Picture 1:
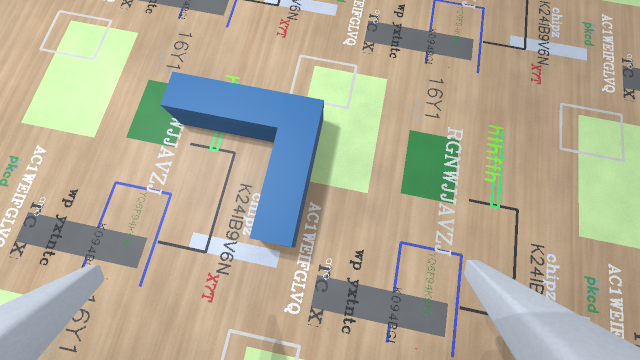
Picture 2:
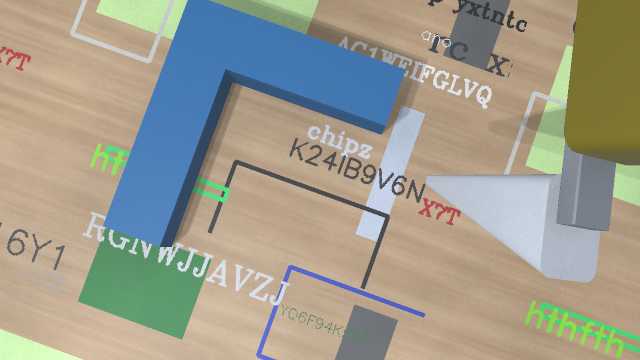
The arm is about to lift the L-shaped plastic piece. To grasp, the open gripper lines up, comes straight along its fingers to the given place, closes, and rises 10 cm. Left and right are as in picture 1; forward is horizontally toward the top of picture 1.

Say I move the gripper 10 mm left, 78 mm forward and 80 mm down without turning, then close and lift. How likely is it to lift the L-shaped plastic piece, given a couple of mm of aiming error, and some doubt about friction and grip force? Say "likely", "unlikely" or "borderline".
likely

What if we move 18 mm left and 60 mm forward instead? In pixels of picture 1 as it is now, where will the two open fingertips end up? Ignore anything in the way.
(80, 86) and (392, 83)

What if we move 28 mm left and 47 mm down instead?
(114, 264) and (350, 261)
